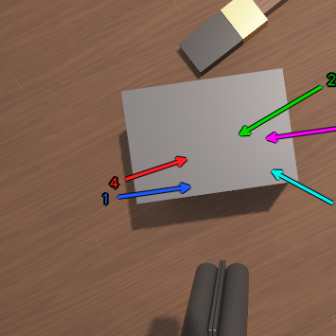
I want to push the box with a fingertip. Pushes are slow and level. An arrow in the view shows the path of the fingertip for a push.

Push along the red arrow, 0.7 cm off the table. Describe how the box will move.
It slides along with almost no turn.
